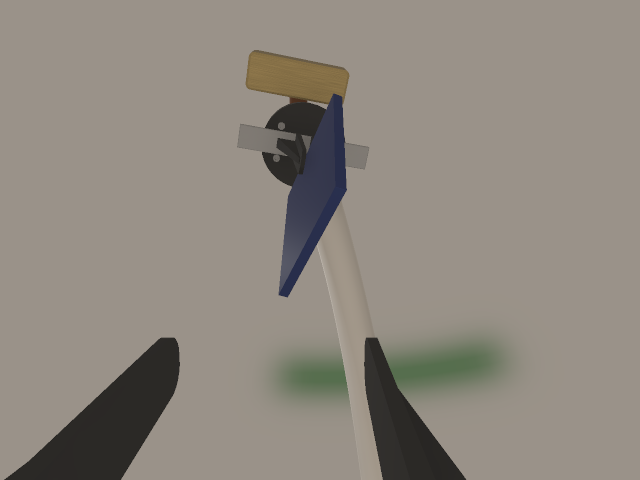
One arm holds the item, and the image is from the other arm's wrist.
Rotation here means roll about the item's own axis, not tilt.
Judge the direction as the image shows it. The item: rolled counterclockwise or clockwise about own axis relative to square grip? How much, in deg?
10 deg clockwise
